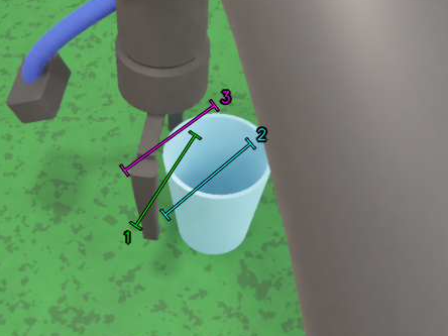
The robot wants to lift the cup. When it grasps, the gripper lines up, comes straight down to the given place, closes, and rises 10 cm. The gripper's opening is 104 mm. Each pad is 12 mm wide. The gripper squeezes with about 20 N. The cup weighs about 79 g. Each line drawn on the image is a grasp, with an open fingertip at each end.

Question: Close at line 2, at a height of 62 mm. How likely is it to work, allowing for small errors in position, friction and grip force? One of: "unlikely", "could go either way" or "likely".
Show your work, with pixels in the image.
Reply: Open fingertips: (165, 214) and (250, 143)
Way in: clear.
The fingers overlap it by 37 mm from their tips.
Width at the pads: 79 mm
Once gripped, the pads press on it about 5° from head-on.
Weight: about 79 g
Center of mass: (215, 194), 7 mm horizontally from the middle of where it's gripped
The pads can hold that.
Answer: likely
